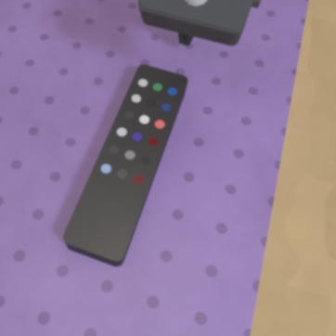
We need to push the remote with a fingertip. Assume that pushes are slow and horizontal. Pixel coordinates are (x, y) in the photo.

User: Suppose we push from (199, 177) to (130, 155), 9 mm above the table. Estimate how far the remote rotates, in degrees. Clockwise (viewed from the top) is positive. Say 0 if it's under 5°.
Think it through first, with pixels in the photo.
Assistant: In the photo, it goes mostly left.
The center of mass is at (131, 156).
The push's line passes through the center of mass.
Pushing left, through the center of mass, slides it with almost no turn.
Answer: 0
